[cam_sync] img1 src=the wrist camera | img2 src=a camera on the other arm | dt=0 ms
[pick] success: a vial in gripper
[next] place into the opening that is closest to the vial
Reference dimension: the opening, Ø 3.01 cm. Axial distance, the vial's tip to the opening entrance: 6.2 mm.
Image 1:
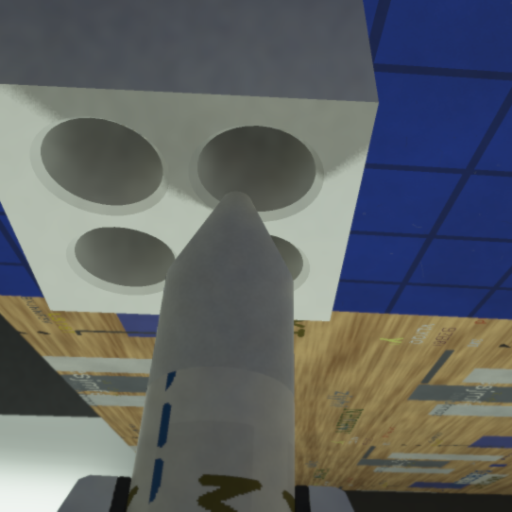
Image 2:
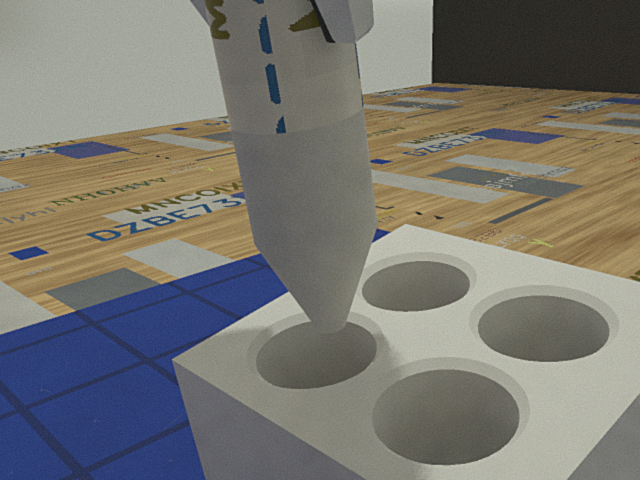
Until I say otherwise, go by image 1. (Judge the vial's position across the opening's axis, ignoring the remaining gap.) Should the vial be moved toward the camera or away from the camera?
toward the camera
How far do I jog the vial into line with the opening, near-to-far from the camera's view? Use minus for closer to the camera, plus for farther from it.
-2.5 mm
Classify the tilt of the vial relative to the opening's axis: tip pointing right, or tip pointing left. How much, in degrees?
0 degrees
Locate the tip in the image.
[236, 201]
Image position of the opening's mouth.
[256, 177]
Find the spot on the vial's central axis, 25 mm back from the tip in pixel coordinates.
[230, 284]
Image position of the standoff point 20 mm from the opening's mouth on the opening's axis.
[253, 239]
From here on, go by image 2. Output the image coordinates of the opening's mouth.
[314, 345]
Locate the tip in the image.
[330, 325]
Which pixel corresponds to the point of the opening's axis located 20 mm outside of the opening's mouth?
[302, 274]
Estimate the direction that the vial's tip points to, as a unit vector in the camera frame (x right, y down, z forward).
[0.14, 0.90, 0.41]
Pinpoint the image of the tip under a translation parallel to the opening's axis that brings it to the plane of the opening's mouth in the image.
[334, 347]
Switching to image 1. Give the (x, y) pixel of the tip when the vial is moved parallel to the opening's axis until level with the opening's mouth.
[238, 183]
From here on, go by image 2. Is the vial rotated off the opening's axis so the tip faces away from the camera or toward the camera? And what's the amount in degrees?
0 degrees
